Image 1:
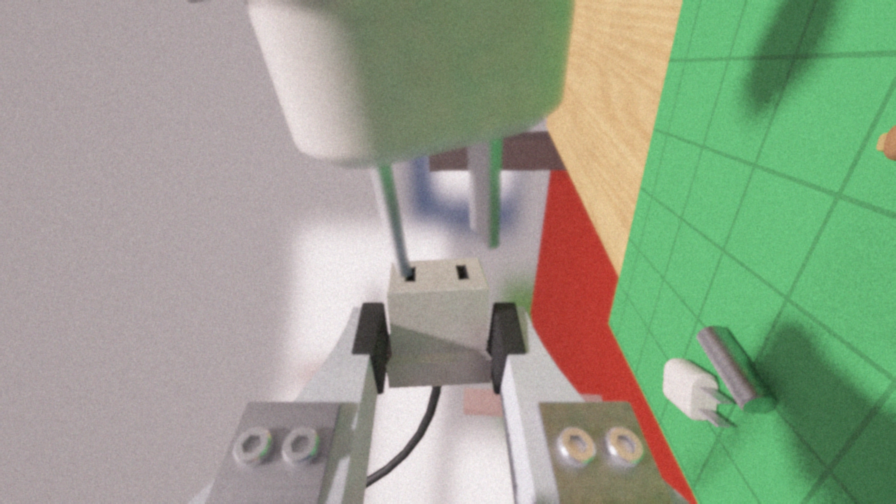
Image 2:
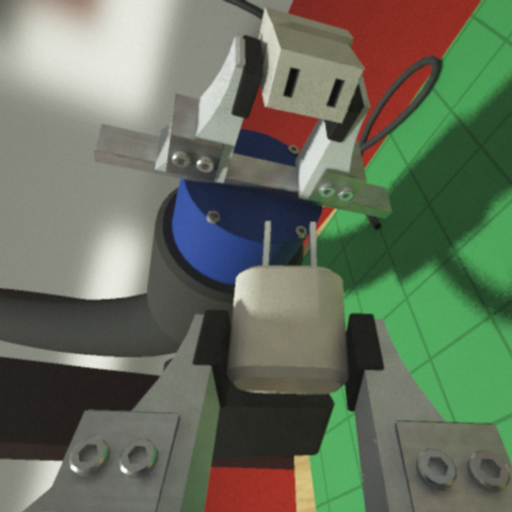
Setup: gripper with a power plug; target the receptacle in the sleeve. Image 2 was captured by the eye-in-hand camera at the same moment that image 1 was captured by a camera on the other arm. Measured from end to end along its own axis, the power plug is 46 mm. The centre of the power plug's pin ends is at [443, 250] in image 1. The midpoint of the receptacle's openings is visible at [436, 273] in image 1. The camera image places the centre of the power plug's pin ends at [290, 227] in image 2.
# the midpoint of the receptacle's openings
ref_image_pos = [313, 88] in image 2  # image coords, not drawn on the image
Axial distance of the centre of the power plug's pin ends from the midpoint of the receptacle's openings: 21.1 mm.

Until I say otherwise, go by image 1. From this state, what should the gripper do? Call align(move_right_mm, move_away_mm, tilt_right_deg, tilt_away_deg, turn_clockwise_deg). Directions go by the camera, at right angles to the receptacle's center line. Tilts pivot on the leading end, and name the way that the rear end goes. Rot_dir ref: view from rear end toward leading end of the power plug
align(-1.3, 31.4, 4, 13, 16)
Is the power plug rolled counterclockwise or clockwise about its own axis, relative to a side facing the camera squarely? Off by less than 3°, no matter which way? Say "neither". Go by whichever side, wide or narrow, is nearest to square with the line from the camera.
Counterclockwise
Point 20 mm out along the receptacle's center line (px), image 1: [434, 193]
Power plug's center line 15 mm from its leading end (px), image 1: [432, 148]
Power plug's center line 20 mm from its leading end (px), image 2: [289, 287]
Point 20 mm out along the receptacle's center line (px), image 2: [328, 123]
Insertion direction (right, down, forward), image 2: [-0.11, -0.74, 0.67]
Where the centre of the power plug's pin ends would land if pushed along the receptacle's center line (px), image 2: [281, 184]
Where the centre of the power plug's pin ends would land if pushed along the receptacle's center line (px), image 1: [444, 365]
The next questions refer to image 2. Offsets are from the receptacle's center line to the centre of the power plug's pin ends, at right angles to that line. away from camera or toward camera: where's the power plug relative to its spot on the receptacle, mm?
away from camera, 27 mm
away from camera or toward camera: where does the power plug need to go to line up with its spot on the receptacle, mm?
toward camera, 27 mm
